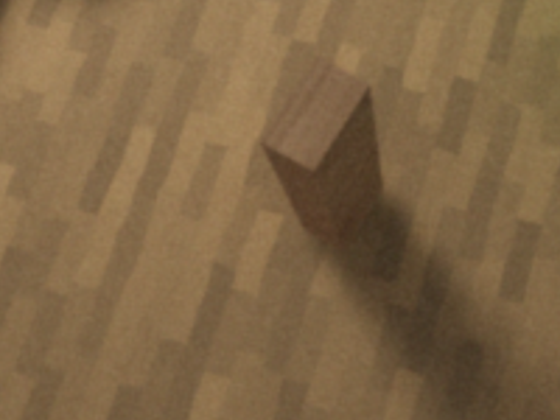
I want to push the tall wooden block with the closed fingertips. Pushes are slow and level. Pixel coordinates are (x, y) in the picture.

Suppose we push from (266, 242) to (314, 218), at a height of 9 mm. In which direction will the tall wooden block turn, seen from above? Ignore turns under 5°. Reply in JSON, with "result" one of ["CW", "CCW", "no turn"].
{"result": "no turn"}
